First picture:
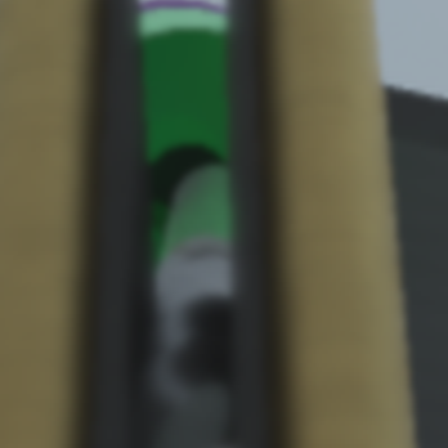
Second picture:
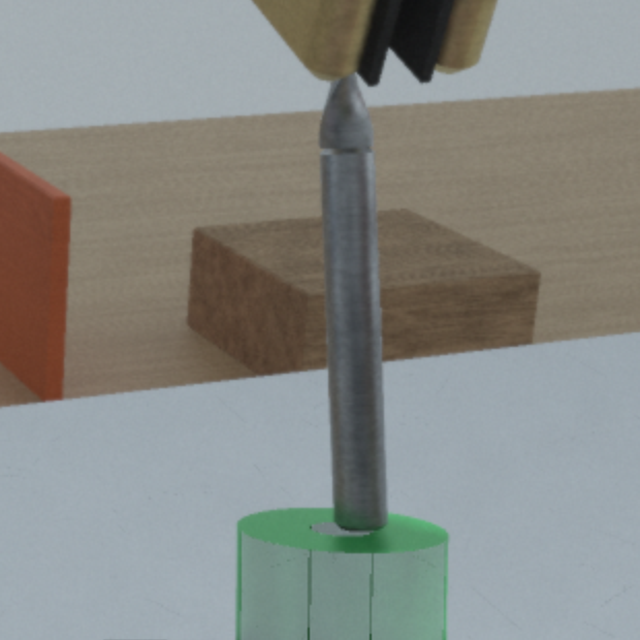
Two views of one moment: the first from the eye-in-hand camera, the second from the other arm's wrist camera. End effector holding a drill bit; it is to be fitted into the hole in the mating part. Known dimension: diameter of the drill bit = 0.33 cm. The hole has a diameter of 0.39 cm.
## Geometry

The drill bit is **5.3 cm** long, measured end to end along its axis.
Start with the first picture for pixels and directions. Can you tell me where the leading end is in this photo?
(214, 208)

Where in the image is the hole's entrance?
(188, 192)

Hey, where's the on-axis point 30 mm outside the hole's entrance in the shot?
(224, 292)

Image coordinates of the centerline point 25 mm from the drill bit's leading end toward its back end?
(204, 293)

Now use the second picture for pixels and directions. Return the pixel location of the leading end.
(360, 526)

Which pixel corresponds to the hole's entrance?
(341, 529)

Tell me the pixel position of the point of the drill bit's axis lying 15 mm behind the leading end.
(352, 289)

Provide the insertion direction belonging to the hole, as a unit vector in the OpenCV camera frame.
[0.00, 1.00, 0.07]

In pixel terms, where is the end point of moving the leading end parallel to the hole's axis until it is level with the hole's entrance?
(360, 530)

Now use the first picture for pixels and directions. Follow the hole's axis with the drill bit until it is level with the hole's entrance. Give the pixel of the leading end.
(214, 207)

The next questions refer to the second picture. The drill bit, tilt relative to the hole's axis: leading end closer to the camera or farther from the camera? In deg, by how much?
2° farther

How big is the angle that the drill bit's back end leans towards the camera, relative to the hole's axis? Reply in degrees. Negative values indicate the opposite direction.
2

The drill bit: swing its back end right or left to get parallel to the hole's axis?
Right

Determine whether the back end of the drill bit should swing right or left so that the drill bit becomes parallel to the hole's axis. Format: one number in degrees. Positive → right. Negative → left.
3

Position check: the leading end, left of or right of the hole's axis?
Right

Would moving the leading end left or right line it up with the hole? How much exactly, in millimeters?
1.2 mm left
